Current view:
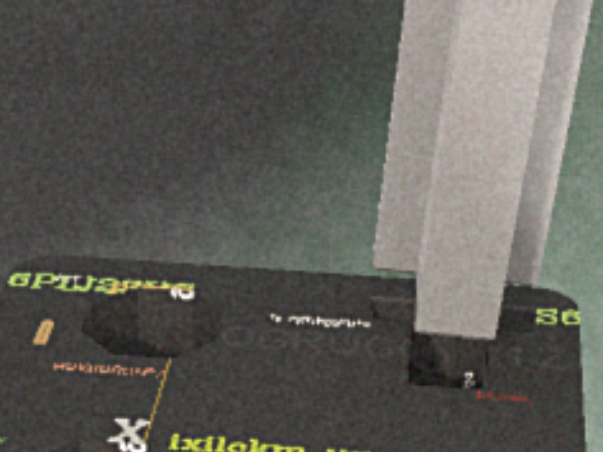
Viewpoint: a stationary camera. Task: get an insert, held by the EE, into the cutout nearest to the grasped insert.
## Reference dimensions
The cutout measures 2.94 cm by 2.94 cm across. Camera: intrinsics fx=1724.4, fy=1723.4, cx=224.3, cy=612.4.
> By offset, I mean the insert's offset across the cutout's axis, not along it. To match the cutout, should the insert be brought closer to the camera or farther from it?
Farther

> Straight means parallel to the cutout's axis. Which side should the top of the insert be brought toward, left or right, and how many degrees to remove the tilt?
Left, 3°

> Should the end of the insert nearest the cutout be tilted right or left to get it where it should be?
right

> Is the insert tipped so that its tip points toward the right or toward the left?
Its tip points toward the left.
